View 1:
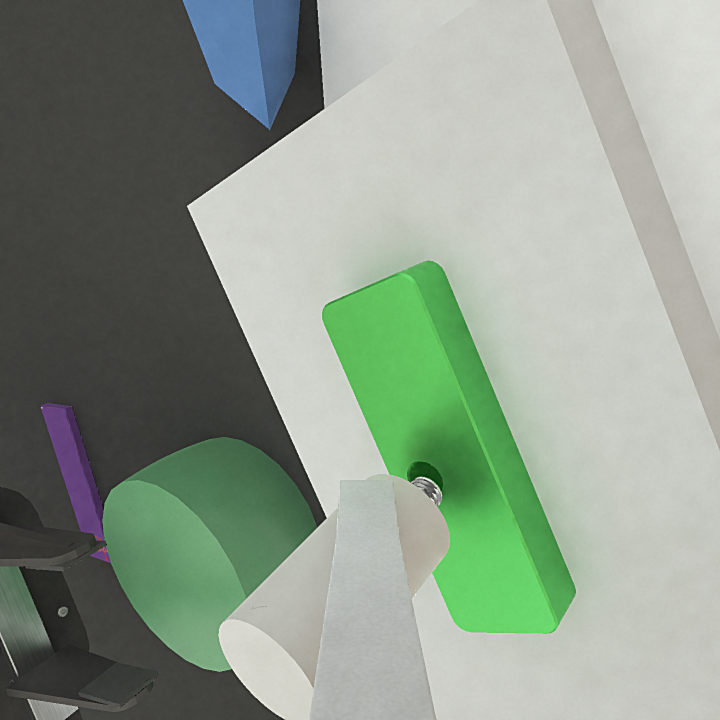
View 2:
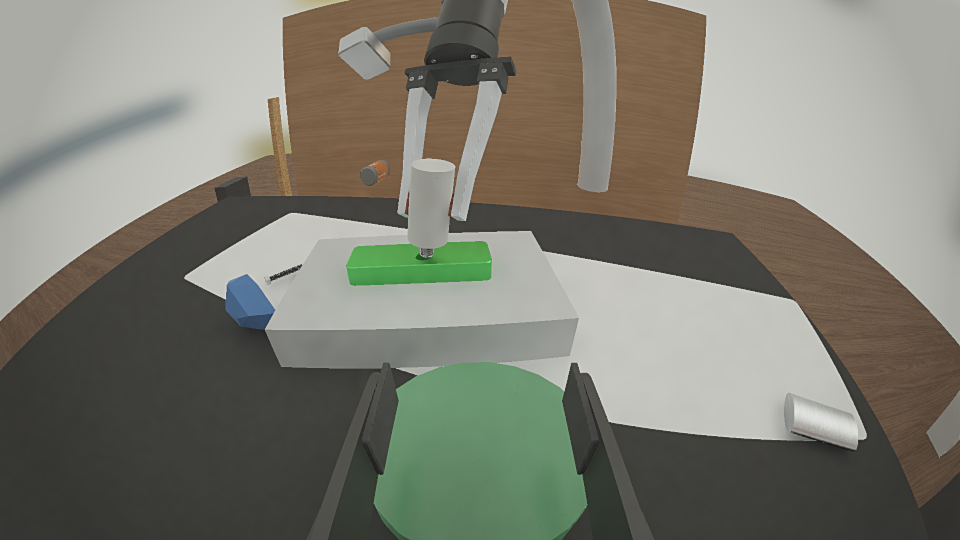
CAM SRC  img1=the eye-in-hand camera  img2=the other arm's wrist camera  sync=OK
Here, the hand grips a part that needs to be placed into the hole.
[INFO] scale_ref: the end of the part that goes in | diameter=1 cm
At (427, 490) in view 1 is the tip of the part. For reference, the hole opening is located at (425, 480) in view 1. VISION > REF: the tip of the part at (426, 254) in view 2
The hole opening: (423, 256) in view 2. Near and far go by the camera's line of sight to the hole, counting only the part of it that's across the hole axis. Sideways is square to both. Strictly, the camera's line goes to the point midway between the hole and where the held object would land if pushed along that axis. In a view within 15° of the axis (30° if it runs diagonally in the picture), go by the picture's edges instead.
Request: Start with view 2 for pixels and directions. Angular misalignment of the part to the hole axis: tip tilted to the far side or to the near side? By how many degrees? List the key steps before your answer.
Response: If it were straight, the part would be seen about 62° from end-on
It's seen about 58° from end-on
Its tail end leans 62 - 58 = 4° to the near side, so its tip points to the far side
Final answer: 4° to the far side
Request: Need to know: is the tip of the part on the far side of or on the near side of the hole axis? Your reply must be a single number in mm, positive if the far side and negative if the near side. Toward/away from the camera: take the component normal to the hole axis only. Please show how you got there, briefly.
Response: View 2: tip at (426, 254), hole at (423, 256)
View 1: tip at (427, 490), hole at (425, 480)
Let g be the gap along the axis, d the offset away from view 2's camera, and s the offset to the right in view 2
s ≈ 2.7 mm
In view 2 it looks 1.3 mm out along the axis: 0.88 g + 0.47 d = 1.3
In view 1 it looks 1.4 mm out along the axis: 0.67 g - 0.69 d + 0.27 s = 1.4
Solving: g = 1.3 mm, d = 0.3 mm
Final answer: 0.3
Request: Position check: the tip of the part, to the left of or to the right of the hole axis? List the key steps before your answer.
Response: Tip at (426, 254), hole at (423, 256)
Gap along the axis ≈ 1.3 mm
Pushed straight in, it lands at (426, 255)
Its miss has a component of 3.7 px right
Scale that way ≈ 1.36 px/mm
Offset = 3.7 / 1.36 = 2.7 mm
Final answer: right
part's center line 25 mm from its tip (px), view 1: (378, 546)
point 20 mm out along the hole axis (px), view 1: (386, 515)
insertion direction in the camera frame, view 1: [0.57, -0.32, 0.76]
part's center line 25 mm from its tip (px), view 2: (428, 223)
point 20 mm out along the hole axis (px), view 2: (421, 231)
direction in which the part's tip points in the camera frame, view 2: [-0.14, 0.82, 0.55]
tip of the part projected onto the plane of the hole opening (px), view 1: (430, 488)
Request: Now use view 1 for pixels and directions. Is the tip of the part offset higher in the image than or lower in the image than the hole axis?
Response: lower
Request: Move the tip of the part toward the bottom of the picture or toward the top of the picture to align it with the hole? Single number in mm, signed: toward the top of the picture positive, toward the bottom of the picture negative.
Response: 2.6
